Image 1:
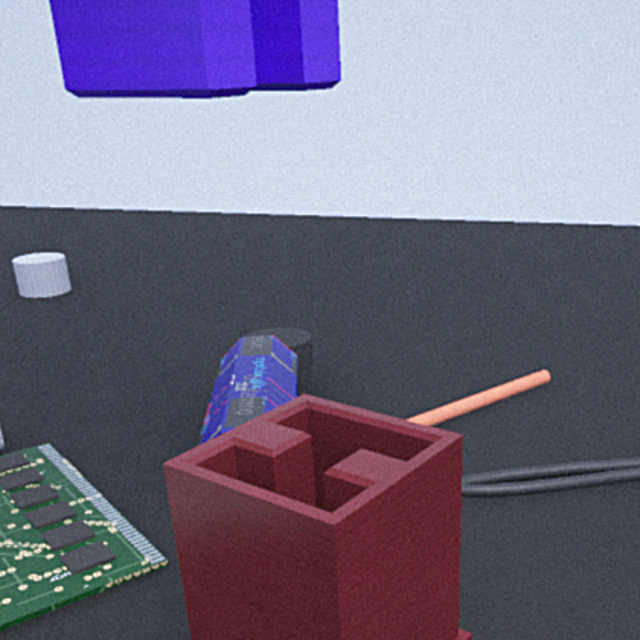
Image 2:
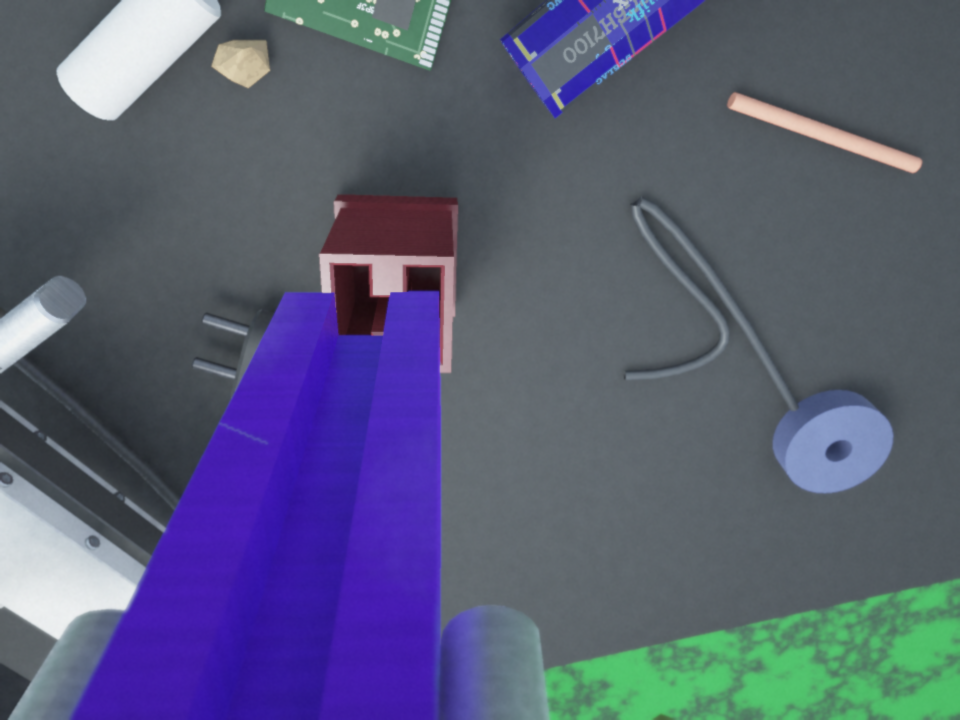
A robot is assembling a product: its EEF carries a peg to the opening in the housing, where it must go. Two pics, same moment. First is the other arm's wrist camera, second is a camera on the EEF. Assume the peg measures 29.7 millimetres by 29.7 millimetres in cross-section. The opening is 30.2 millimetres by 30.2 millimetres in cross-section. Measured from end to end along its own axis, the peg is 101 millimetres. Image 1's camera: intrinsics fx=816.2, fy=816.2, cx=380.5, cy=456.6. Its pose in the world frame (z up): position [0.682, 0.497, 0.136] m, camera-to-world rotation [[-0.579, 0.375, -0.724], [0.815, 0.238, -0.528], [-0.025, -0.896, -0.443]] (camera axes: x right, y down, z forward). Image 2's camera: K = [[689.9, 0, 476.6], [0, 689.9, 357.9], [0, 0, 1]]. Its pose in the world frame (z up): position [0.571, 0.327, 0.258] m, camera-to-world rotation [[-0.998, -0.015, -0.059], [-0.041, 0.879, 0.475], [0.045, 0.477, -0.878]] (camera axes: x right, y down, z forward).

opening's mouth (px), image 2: (388, 316)
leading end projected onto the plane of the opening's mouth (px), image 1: (244, 427)
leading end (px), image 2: (367, 356)
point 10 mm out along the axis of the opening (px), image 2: (386, 331)

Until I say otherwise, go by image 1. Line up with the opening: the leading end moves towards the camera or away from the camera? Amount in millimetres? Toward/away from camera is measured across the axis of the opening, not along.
towards, 11.9 mm

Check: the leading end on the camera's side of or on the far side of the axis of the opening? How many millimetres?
far side, 11.9 mm
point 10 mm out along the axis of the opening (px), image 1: (313, 395)
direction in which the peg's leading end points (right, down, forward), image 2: [-0.05, -0.48, 0.88]
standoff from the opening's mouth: 56.6 mm
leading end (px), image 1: (208, 93)
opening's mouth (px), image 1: (316, 448)
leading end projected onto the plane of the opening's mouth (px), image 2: (386, 259)
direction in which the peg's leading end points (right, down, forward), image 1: [0.03, 0.90, 0.44]
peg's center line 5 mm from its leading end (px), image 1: (204, 57)
